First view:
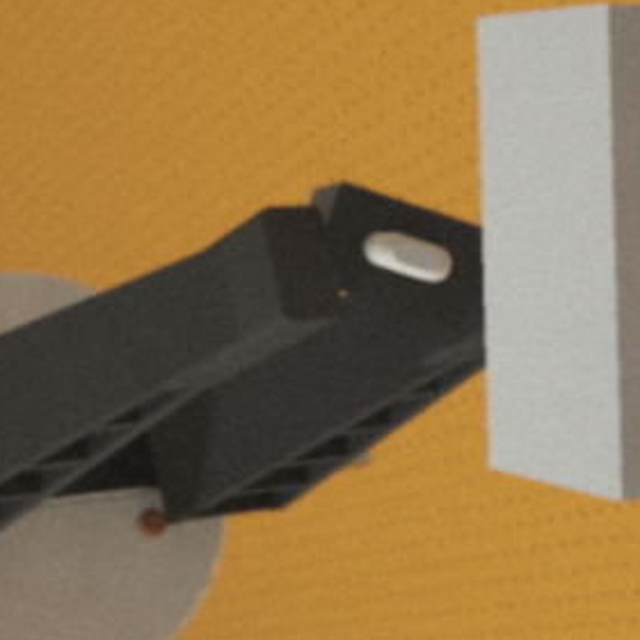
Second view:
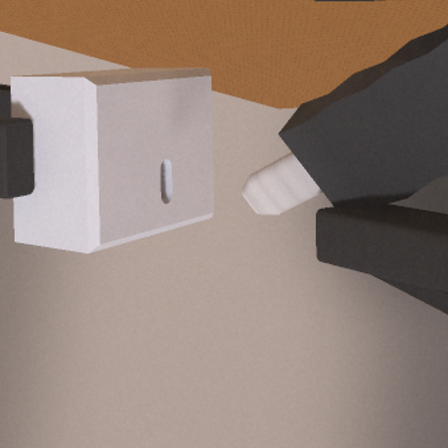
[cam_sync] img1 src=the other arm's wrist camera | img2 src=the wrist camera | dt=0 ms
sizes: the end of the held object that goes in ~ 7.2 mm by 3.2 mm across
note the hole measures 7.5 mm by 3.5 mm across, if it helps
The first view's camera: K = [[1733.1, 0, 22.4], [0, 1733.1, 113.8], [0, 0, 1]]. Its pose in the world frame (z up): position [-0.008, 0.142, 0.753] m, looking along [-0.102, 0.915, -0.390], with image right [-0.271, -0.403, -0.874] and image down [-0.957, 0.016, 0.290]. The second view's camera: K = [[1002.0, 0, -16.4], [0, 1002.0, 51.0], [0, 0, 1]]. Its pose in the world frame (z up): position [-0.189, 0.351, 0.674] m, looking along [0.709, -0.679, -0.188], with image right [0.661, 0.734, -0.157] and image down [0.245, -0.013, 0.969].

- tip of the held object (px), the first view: [417, 257]
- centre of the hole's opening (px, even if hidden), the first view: [555, 215]
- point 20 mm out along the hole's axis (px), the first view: [412, 207]
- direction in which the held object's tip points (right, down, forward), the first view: [-0.09, -0.06, -0.99]
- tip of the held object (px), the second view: [251, 201]
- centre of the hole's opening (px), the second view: [166, 181]
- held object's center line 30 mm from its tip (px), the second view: [422, 111]
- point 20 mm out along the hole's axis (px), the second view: [277, 191]
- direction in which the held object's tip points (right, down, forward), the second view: [-0.59, 0.49, 0.64]
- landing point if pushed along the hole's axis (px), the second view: [151, 191]
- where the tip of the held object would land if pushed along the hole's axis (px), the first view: [547, 269]
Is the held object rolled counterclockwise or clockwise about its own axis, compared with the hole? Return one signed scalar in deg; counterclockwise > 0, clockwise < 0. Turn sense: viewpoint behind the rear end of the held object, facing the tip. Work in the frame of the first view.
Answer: 21
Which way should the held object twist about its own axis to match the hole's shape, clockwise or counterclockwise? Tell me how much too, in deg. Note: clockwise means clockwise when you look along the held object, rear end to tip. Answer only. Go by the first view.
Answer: clockwise, 21°
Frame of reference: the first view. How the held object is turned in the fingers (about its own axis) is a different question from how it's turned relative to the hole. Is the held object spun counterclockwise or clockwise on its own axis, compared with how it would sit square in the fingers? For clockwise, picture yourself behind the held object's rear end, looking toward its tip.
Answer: counterclockwise
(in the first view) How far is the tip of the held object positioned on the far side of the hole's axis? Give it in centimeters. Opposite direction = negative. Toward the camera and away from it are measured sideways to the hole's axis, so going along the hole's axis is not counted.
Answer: -0.05
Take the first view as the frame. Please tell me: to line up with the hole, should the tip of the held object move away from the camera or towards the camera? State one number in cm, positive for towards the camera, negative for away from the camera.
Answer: -0.05
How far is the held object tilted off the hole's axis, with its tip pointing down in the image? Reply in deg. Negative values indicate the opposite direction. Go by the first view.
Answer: 0
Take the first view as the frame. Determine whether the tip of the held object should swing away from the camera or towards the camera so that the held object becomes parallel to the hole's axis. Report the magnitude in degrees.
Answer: away, 29°
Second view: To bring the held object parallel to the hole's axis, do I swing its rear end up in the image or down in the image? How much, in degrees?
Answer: down, 28°
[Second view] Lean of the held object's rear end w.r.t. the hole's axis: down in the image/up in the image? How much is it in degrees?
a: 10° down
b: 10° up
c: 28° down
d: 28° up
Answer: d
